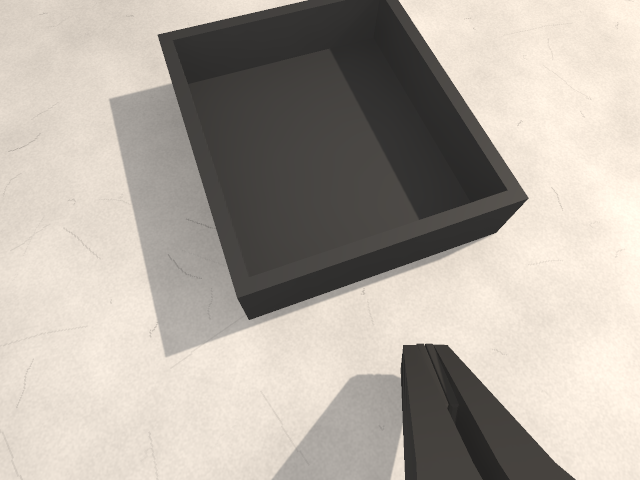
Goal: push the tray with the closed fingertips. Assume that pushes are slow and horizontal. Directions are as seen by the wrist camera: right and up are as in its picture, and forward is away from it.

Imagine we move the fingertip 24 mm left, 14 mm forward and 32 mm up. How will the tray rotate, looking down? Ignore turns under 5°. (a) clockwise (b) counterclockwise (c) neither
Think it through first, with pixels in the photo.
The push goes from (422, 354) to (325, 226).
In the photo, it goes mostly up.
The center of mass is at (324, 140). Projected to the push's height, it's at (325, 135).
The push's line passes left of the center of mass.
Pushing up, left of the center of mass, turns it clockwise.
Answer: a
